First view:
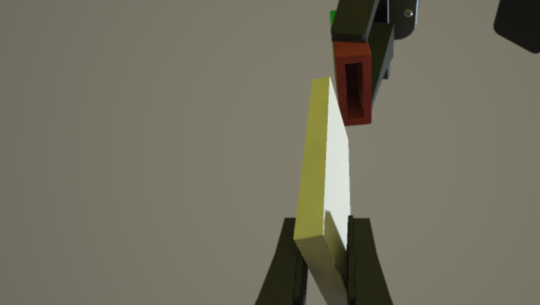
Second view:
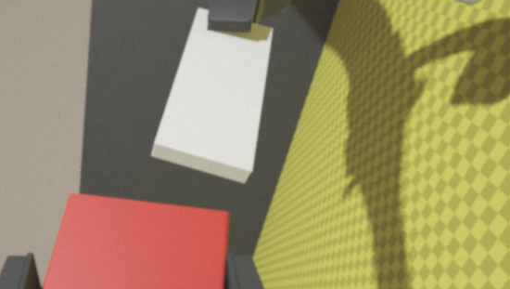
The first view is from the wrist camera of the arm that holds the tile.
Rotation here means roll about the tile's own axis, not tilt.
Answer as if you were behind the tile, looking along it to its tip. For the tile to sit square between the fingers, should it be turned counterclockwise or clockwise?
Clockwise
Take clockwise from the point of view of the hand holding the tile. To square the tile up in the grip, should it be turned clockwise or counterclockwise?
Clockwise
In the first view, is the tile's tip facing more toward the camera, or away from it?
Away
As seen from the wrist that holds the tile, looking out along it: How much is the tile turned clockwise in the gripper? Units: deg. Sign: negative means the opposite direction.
-14
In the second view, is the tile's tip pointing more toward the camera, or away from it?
Toward
